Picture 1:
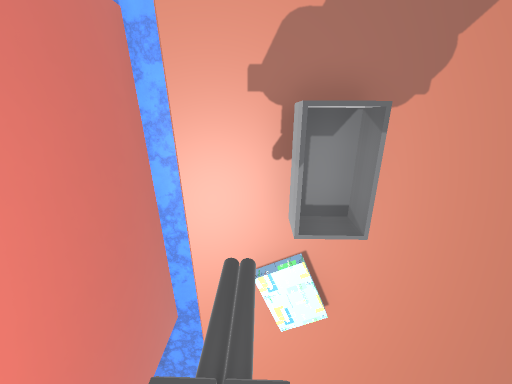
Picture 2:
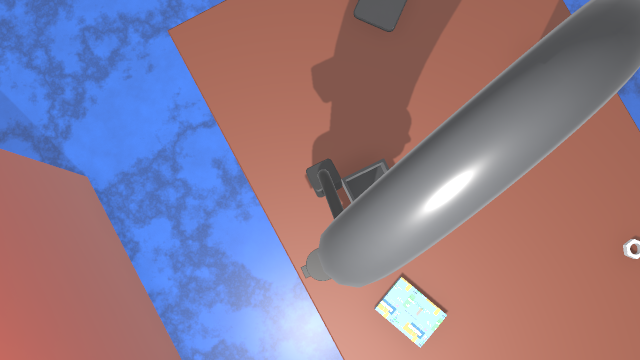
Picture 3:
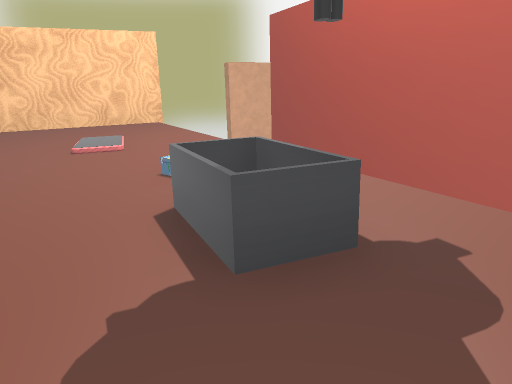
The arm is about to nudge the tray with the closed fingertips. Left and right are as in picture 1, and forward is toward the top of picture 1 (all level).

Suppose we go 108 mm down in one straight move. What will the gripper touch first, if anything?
Nothing
